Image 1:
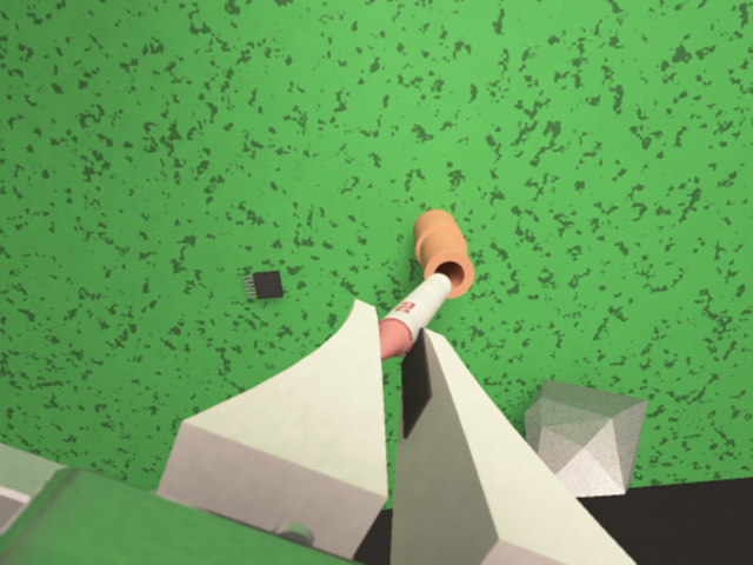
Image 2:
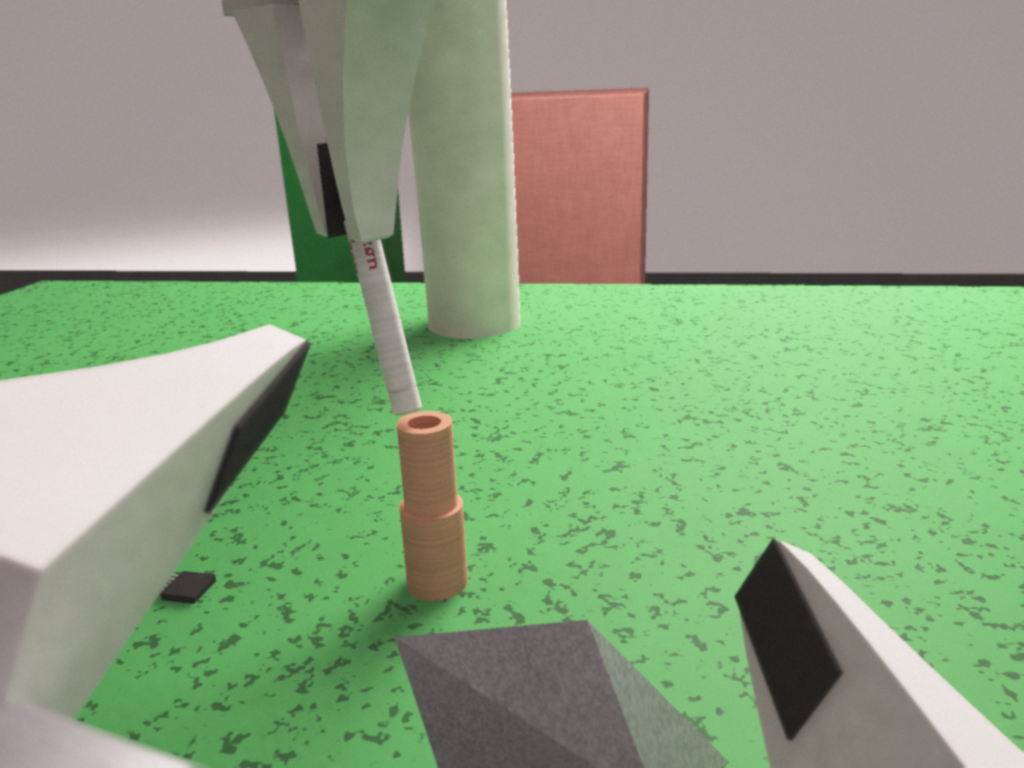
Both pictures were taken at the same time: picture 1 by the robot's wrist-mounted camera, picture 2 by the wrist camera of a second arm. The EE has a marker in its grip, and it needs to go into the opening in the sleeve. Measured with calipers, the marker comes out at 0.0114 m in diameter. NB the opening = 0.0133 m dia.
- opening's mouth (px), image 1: (449,275)
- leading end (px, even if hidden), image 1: (438,286)
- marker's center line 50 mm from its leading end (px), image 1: (412,315)
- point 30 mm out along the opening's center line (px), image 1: (458,303)
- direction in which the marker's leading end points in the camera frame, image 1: [0.29, -0.18, 0.94]
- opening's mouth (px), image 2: (424,422)
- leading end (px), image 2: (407,412)
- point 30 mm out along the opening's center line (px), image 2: (418,348)
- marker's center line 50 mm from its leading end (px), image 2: (375,283)
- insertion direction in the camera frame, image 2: [0.04, 0.93, 0.36]
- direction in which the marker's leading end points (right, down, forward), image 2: [0.23, 0.97, 0.11]
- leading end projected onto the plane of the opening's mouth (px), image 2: (408,424)
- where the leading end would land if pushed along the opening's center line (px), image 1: (437,282)
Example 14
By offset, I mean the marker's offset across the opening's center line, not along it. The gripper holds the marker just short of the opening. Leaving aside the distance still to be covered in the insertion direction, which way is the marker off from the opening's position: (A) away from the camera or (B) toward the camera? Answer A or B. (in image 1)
A
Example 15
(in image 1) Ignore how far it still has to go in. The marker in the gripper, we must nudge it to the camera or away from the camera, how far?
To the camera, 1.6 mm.
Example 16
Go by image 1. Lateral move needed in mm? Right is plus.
5.7 mm
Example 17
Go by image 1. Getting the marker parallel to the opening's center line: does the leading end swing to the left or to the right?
left
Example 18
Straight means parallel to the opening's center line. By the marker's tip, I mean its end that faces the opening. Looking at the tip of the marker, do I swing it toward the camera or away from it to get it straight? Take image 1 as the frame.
Toward
